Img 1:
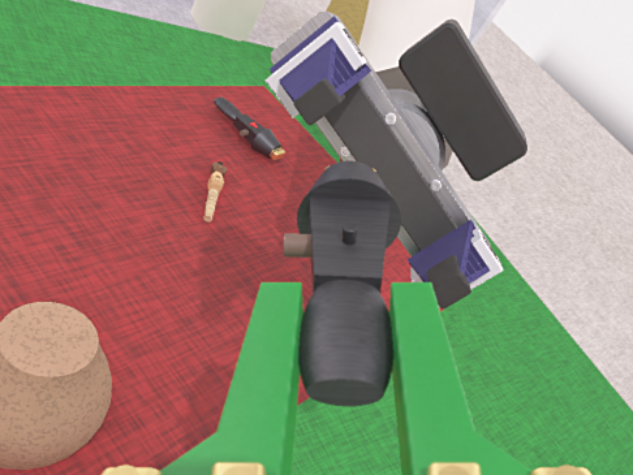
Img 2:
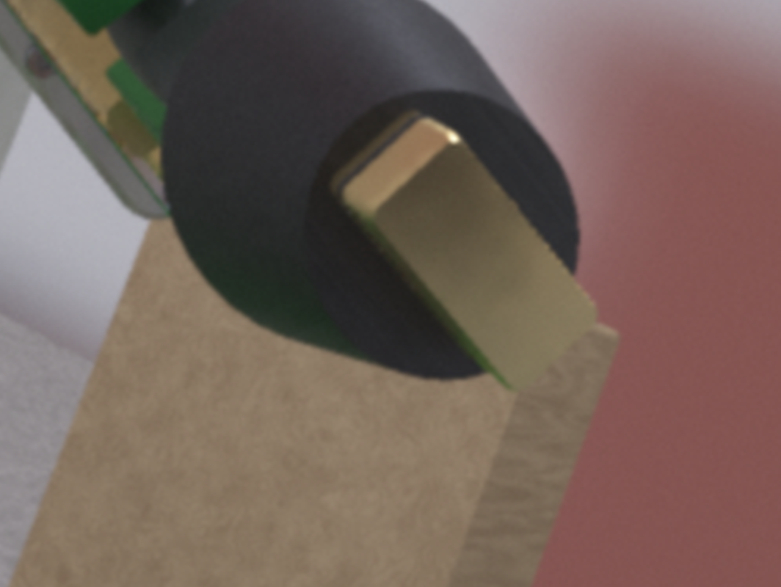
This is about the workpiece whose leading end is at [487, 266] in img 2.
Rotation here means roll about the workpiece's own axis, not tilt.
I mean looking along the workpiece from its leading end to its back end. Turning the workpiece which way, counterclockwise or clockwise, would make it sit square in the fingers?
clockwise
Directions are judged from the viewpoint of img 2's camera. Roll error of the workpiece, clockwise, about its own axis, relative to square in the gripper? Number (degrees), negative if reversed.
-2.6
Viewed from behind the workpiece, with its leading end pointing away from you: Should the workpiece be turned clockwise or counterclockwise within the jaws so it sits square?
counterclockwise
